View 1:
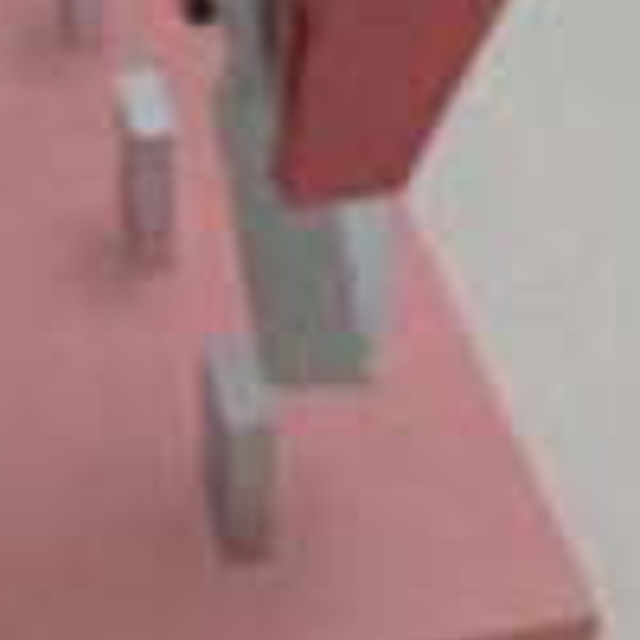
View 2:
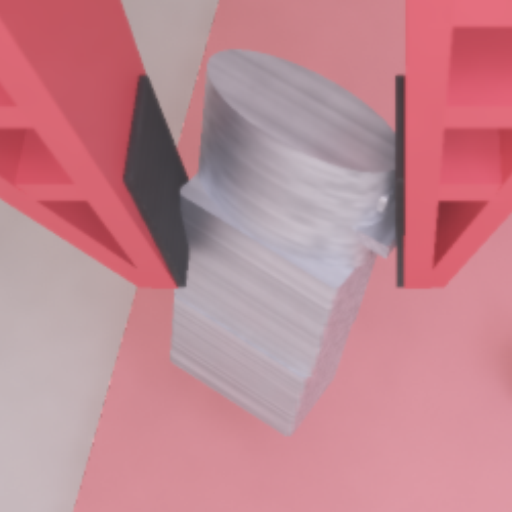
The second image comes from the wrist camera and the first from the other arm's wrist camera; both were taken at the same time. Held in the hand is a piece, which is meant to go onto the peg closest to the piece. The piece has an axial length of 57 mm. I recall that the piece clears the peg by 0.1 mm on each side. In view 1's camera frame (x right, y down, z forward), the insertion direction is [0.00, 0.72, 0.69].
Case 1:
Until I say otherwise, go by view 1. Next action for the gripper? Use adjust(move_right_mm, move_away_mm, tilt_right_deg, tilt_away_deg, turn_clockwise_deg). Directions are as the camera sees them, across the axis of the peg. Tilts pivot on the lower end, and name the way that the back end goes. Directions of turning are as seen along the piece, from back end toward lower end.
adjust(-11.2, -7.5, 10, -5, -24)
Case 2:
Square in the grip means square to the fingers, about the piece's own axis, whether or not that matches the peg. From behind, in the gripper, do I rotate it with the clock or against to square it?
against
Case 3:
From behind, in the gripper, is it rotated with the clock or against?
with
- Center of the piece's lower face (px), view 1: (332, 328)
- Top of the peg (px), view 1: (237, 379)
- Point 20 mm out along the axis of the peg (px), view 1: (240, 251)
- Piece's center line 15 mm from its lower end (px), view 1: (315, 227)
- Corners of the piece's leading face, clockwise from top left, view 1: (294, 274), (400, 273), (374, 387), (261, 387)
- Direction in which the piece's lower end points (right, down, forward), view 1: [0.17, 0.78, 0.61]
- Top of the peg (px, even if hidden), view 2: (244, 297)
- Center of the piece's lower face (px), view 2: (253, 368)
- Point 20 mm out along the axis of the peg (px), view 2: (233, 236)
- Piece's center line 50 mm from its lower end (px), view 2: (295, 153)
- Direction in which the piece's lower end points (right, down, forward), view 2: [-0.22, 0.61, 0.76]
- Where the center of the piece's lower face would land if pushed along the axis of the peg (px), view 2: (254, 372)
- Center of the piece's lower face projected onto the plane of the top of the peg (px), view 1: (332, 341)
